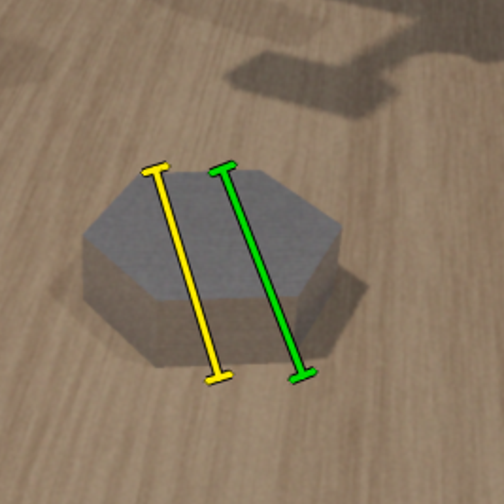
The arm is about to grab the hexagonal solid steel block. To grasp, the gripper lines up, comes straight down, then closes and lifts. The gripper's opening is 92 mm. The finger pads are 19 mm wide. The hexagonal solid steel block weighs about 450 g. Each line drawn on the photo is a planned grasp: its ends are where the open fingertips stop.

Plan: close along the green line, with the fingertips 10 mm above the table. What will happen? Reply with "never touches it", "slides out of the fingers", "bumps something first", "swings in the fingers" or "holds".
holds
